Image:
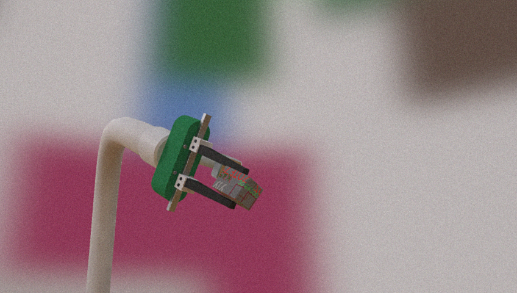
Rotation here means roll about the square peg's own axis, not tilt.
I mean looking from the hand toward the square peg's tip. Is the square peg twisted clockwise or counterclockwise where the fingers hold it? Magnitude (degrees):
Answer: counterclockwise, 18 degrees
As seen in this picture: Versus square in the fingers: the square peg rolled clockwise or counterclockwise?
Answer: clockwise
